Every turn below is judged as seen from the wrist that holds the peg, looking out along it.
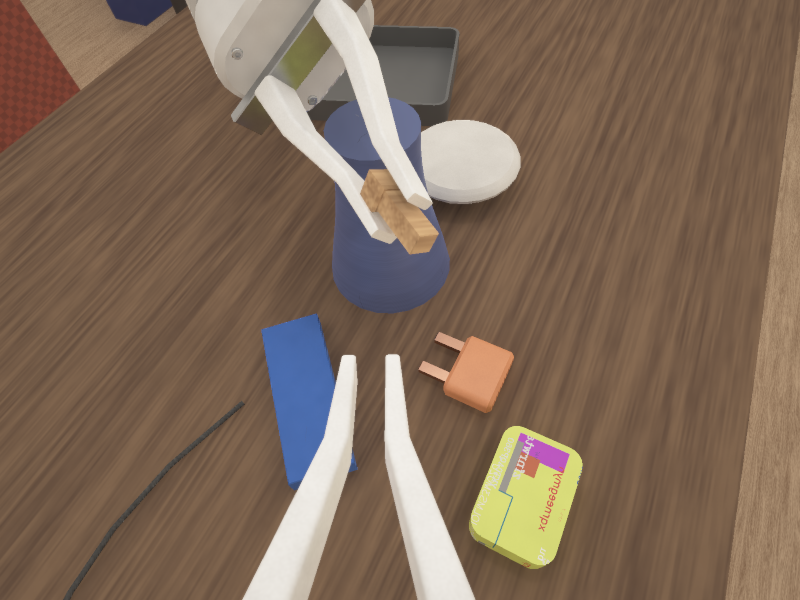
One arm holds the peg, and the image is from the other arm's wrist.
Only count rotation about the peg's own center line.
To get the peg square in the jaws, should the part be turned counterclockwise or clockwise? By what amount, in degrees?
Counterclockwise, 23°
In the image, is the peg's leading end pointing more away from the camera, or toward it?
Toward
